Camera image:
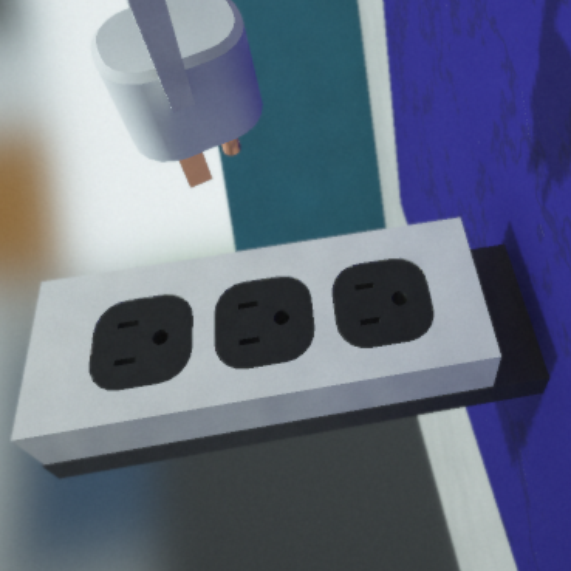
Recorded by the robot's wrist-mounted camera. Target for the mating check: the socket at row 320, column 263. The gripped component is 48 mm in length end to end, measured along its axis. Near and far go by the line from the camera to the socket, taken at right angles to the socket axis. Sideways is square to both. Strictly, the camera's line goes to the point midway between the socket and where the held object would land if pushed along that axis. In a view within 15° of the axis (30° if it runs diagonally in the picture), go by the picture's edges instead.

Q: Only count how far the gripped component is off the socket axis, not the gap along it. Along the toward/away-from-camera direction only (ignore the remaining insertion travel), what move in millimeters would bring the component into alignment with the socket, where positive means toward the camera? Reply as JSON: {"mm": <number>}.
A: {"mm": 15}
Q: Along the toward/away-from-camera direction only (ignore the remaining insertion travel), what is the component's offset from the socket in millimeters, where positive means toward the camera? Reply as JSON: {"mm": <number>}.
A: {"mm": -15}
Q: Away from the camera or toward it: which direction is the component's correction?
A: Toward the camera.
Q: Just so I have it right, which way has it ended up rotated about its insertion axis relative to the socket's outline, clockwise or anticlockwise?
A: Anticlockwise
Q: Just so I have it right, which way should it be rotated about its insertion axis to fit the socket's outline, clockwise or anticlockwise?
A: Clockwise
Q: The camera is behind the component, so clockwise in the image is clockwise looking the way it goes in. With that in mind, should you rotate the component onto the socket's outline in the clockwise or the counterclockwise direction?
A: Rotate it in the clockwise direction.
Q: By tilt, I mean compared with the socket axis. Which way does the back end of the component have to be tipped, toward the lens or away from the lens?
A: Away from the lens
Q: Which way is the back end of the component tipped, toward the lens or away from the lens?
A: Toward the lens
